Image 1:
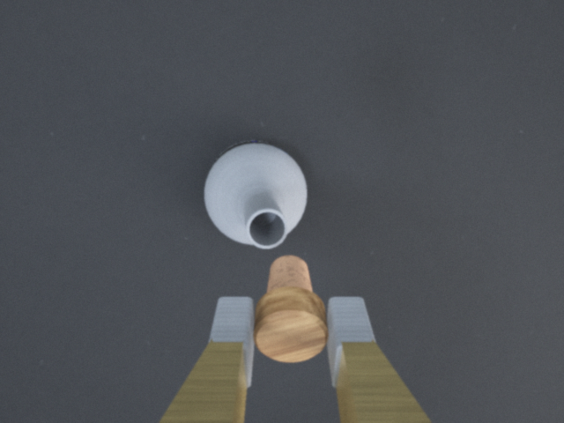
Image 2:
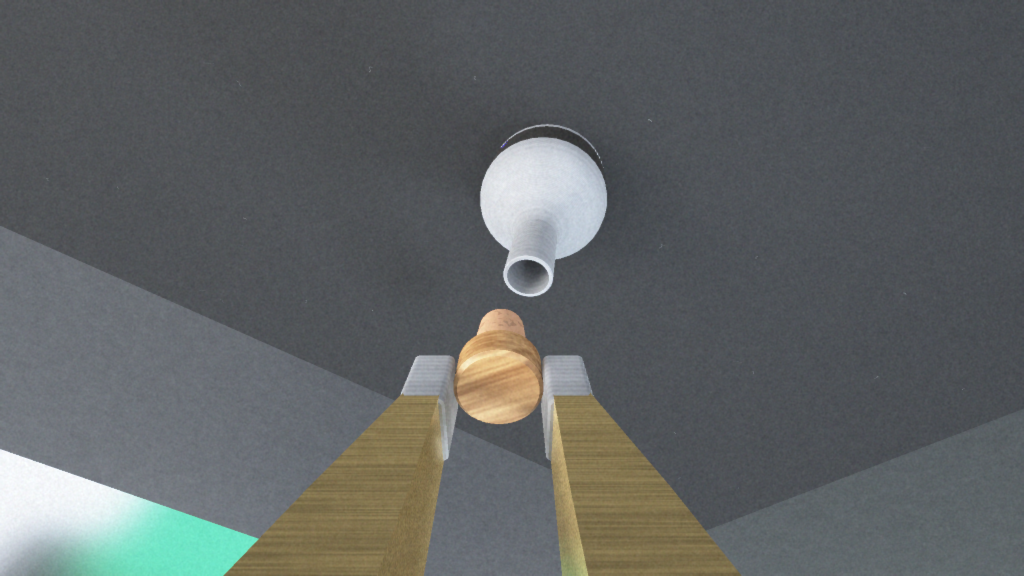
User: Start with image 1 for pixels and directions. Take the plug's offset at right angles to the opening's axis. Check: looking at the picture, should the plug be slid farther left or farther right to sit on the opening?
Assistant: Farther left
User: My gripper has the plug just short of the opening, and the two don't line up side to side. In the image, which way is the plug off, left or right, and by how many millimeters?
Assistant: Right, 2.8 mm
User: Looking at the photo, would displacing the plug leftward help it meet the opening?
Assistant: Yes
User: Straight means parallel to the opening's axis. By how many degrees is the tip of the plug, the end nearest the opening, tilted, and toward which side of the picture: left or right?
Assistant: 12° to the right
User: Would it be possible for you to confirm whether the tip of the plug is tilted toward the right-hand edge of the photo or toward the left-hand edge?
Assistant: It is tilted toward the right-hand edge.
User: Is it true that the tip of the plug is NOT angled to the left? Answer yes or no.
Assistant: yes
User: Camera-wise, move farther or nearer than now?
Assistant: Nearer
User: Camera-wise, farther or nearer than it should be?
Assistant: Farther
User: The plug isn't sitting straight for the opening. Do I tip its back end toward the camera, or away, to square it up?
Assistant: Toward
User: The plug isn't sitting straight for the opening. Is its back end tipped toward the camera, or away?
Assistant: Away
